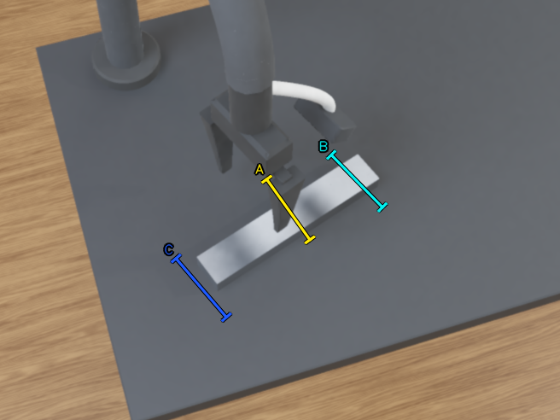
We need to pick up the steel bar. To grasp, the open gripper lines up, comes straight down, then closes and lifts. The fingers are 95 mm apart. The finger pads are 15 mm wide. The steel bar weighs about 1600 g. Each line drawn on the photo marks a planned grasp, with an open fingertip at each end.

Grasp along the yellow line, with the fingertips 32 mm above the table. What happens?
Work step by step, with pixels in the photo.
Open fingertips: [266, 179] and [309, 239]
Way in: clear.
Between the pads: nothing. They close 11 mm short of it.
Answer: The fingers miss it, and close on air.
